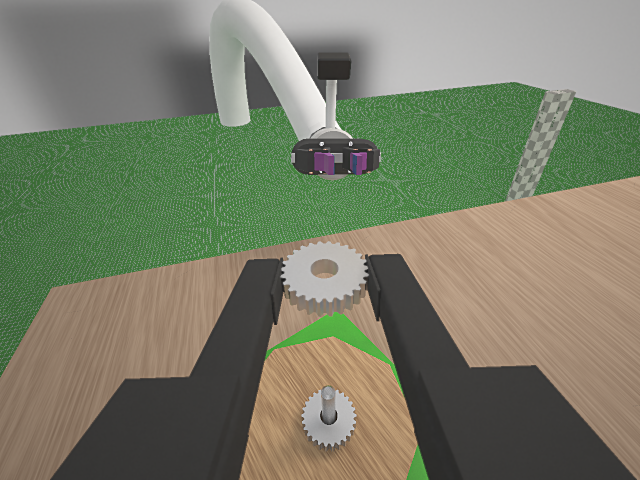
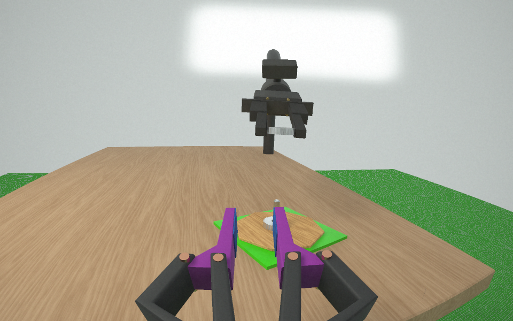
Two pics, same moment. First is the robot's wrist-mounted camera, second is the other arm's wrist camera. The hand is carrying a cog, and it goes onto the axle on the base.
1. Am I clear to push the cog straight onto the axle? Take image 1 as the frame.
Yes. It's lined up and straight, so push it straight on.
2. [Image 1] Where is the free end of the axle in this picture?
(328, 390)
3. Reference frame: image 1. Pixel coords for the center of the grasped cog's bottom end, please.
(324, 282)
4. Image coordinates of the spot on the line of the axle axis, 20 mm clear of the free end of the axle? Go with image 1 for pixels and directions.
(327, 371)
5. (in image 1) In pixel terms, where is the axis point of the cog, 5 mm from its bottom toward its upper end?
(324, 273)
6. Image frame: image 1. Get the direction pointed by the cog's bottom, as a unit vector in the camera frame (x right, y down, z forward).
[0.04, 0.80, 0.59]
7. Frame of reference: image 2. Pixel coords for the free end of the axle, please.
(276, 199)
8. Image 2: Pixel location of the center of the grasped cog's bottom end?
(280, 133)
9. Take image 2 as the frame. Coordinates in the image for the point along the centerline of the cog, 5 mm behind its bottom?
(280, 129)
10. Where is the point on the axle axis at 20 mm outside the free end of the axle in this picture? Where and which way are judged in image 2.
(277, 185)
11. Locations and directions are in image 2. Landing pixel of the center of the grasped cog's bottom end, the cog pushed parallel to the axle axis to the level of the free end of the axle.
(276, 199)
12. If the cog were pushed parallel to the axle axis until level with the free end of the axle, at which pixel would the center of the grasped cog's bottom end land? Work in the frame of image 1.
(328, 391)
